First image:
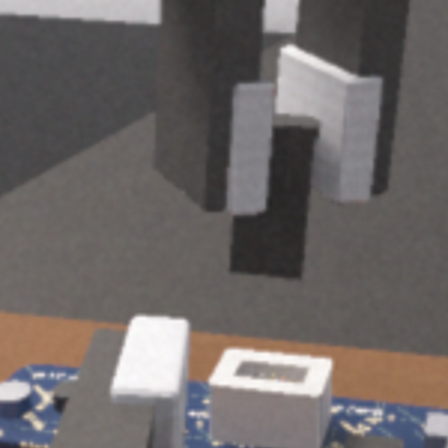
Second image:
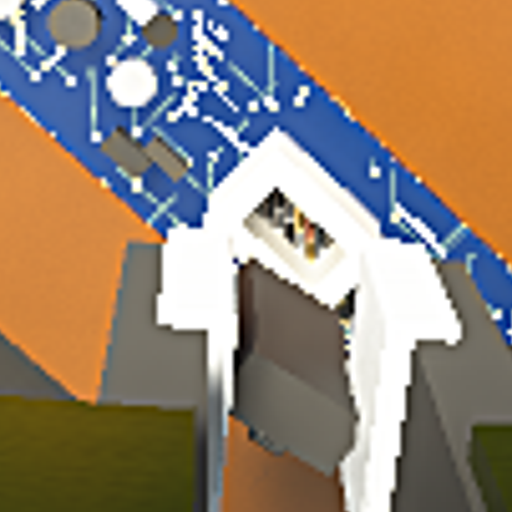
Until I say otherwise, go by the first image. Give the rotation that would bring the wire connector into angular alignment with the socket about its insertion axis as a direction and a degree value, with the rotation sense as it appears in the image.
clockwise 8 deg

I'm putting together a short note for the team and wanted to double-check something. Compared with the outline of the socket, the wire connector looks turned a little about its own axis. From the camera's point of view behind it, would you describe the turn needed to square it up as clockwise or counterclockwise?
Clockwise

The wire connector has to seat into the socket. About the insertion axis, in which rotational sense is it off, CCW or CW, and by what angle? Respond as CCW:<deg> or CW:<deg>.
CCW:8

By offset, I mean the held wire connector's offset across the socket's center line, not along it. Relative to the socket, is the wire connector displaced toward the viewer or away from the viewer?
Toward the viewer

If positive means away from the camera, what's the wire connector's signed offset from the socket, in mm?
-2 mm

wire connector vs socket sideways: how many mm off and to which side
1 mm, left

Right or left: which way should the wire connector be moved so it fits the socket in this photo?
right

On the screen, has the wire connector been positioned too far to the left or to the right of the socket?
It has been positioned too far to the left.

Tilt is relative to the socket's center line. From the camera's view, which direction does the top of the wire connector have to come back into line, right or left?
Left

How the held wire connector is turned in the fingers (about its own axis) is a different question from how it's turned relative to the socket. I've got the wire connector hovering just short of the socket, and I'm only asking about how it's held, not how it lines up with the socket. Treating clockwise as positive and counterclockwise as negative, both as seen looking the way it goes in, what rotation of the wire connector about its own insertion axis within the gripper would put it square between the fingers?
-31°

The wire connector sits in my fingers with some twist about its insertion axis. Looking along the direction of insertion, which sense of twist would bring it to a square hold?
Counterclockwise

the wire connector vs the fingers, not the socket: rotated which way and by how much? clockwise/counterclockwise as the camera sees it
clockwise, 31°
